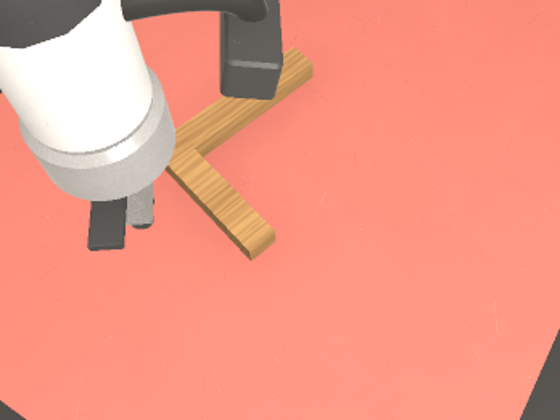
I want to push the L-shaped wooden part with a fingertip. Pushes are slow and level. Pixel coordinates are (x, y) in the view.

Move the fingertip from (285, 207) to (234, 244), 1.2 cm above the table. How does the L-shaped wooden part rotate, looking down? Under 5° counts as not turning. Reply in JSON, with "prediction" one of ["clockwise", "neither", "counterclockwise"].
{"prediction": "clockwise"}

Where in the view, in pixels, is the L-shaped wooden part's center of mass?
(230, 144)

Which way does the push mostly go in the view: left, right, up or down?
left
